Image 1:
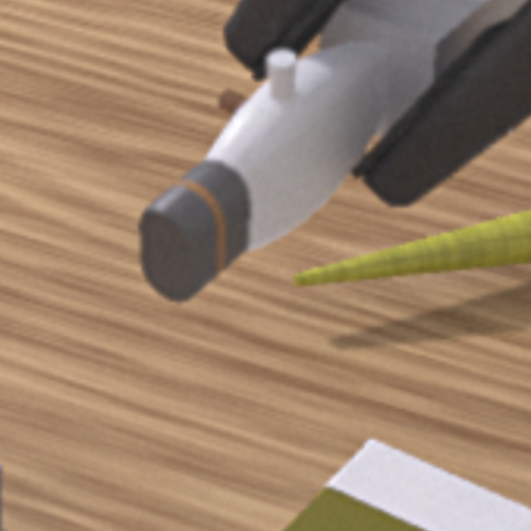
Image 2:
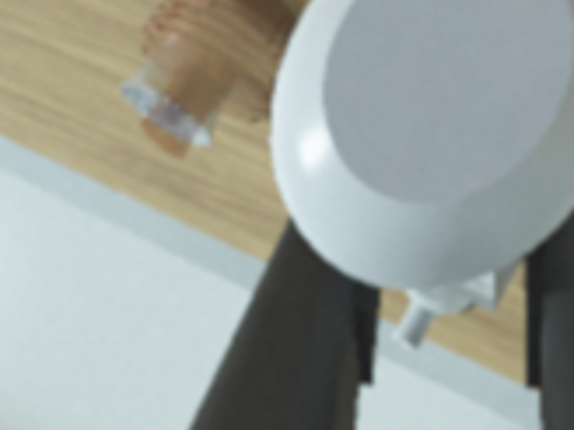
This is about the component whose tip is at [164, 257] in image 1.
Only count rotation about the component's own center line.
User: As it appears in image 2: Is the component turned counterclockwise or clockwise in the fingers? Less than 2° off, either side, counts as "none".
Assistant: Clockwise

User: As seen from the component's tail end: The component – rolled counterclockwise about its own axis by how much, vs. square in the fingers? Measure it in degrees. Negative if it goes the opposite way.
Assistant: -28

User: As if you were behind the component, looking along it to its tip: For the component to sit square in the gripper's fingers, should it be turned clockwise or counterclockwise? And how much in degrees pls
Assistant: Counterclockwise, 28°
